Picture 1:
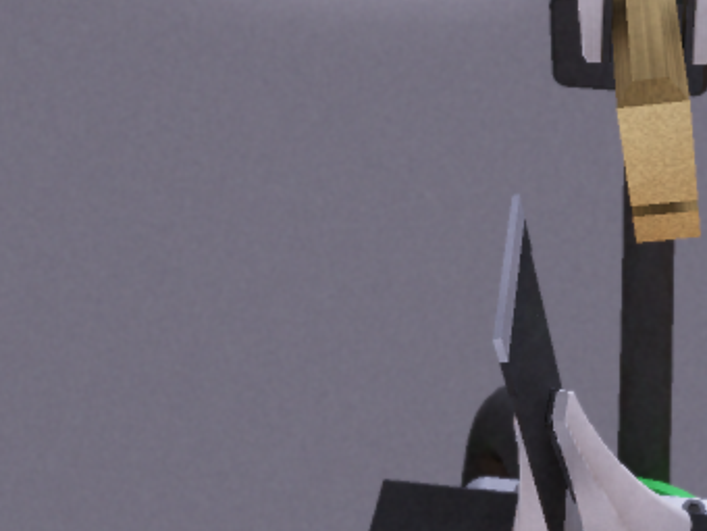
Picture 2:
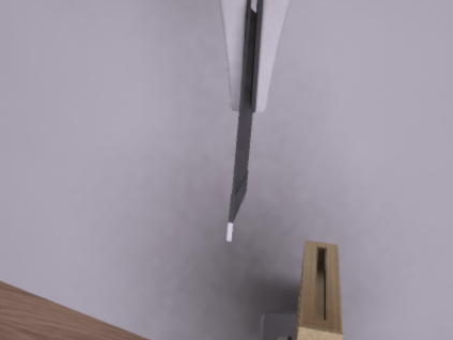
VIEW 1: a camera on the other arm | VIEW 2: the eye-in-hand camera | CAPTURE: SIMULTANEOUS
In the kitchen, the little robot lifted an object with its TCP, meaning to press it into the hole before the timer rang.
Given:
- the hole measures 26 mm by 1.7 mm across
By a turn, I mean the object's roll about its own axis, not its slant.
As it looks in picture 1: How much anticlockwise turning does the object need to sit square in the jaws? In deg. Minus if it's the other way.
-8
